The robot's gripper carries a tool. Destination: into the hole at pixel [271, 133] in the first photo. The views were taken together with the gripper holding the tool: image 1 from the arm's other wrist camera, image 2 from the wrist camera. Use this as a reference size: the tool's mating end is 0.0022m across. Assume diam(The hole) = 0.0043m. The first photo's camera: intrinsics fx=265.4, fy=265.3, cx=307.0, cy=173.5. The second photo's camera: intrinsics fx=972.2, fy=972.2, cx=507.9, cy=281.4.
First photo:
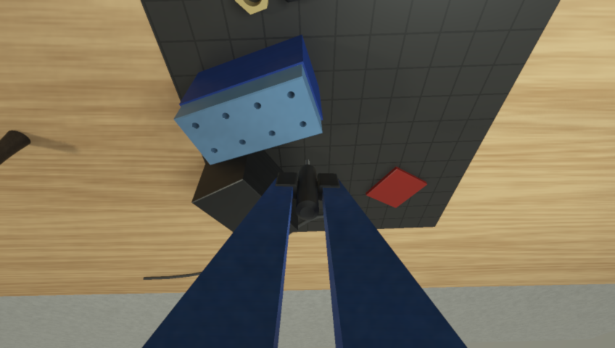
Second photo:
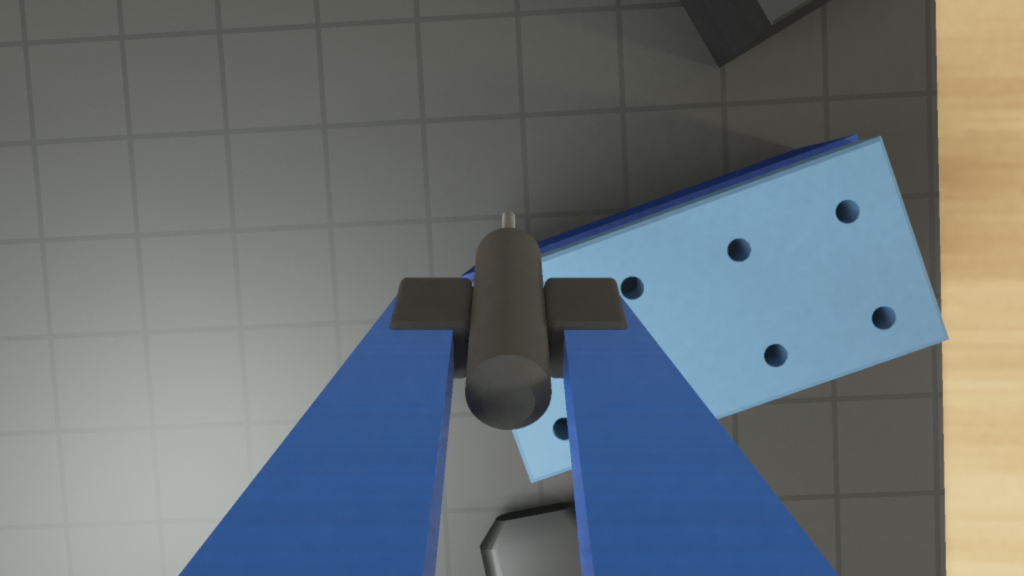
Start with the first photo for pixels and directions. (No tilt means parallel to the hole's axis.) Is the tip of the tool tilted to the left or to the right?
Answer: The tip is tilted to the right.
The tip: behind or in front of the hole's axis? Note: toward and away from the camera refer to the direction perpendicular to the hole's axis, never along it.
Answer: Behind
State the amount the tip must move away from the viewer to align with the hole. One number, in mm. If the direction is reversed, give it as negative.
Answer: -13.2
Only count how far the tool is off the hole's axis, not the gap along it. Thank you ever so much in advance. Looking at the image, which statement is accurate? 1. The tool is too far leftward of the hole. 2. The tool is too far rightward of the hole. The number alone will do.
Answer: 2
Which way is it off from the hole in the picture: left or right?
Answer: Right
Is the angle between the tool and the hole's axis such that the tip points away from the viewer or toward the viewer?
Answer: Away
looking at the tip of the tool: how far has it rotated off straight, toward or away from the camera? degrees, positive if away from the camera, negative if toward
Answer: +20.1°
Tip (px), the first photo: (307, 159)
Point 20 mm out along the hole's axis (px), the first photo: (269, 154)
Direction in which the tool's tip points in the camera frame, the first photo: [0.00, -0.41, 0.91]
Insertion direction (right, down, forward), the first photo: [-0.03, -0.70, 0.71]
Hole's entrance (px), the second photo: (632, 288)
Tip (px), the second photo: (508, 210)
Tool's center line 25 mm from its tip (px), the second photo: (508, 267)
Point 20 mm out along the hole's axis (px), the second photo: (643, 298)
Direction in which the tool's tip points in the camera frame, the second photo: [0.00, -0.41, 0.91]
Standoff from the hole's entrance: 8.0 mm
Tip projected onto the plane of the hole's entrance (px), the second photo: (510, 210)
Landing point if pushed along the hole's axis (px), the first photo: (307, 151)
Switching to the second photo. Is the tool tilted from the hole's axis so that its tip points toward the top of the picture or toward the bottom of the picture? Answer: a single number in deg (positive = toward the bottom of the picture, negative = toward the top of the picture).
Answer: -20.2
